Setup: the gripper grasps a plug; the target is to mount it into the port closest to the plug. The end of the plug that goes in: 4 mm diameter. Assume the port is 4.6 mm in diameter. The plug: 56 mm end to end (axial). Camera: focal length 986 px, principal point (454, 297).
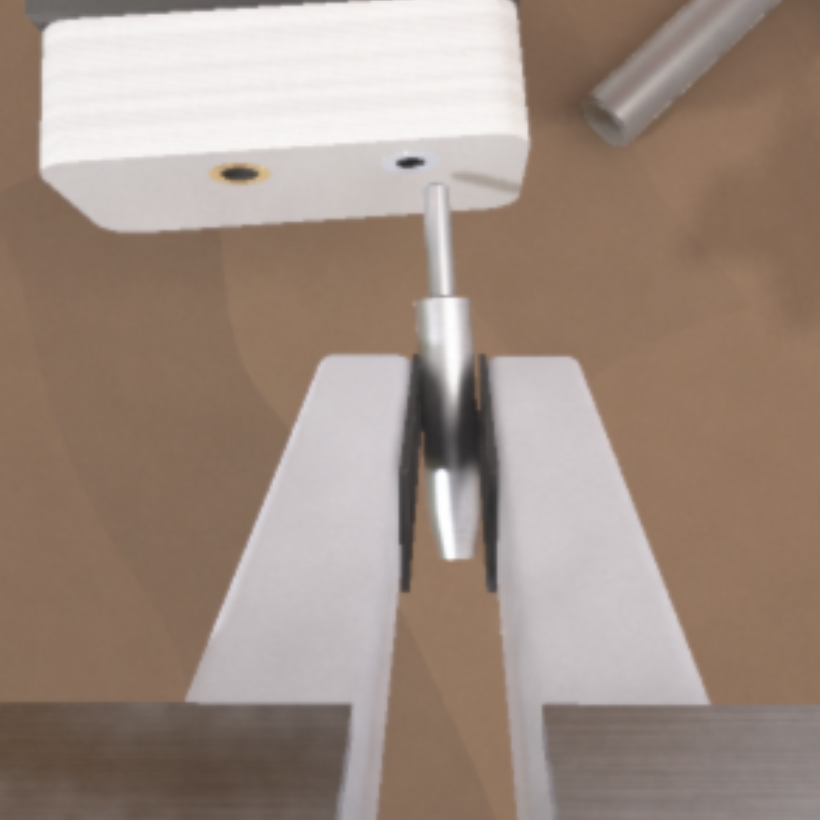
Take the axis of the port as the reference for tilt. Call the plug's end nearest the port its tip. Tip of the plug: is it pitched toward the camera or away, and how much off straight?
Toward, 6°
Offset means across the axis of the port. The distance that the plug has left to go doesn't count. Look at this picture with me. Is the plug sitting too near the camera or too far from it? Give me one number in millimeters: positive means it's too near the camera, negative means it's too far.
-3.2 mm
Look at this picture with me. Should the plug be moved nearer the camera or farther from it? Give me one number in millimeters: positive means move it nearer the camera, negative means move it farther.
+3.2 mm
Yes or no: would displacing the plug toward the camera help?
Yes
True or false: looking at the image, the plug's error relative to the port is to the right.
True
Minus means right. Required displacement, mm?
3.6 mm
